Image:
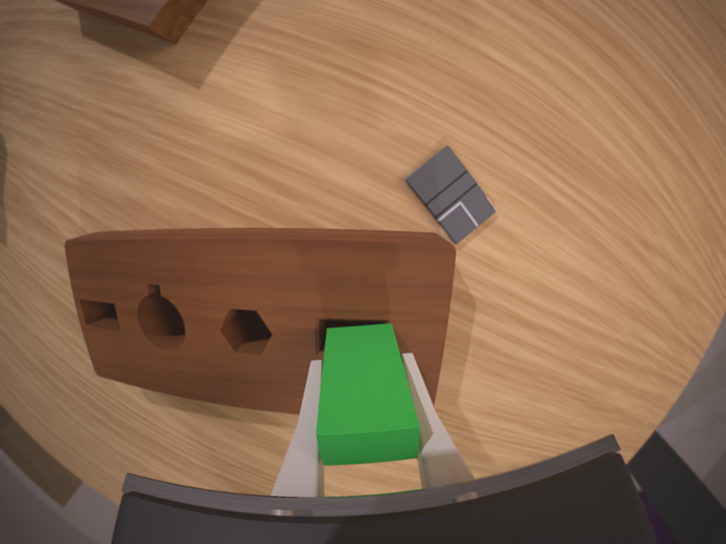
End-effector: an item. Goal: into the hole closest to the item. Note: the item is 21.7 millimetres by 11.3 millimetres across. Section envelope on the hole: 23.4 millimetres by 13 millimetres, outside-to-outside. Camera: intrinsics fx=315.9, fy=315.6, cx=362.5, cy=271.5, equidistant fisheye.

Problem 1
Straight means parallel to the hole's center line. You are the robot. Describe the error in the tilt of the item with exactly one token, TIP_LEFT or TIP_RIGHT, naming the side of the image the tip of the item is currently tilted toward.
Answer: TIP_LEFT

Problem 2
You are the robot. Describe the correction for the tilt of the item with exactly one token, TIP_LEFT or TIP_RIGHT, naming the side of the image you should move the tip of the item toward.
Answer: TIP_RIGHT

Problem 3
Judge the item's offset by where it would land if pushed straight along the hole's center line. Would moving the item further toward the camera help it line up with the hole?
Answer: No

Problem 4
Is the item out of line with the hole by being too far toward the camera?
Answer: Yes

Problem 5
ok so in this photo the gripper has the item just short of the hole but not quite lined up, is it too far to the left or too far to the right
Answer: too far to the right

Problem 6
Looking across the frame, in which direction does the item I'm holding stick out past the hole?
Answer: To the right.

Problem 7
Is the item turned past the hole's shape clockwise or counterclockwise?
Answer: counterclockwise

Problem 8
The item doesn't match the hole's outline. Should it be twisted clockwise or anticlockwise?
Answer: clockwise

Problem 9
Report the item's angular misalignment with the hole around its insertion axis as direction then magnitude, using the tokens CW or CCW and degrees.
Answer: CCW 6

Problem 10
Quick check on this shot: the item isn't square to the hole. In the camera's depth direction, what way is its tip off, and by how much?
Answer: Toward the camera, 2°

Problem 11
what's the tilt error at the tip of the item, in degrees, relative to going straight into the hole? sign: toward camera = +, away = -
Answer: +2°

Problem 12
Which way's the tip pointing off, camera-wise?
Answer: Toward the camera.
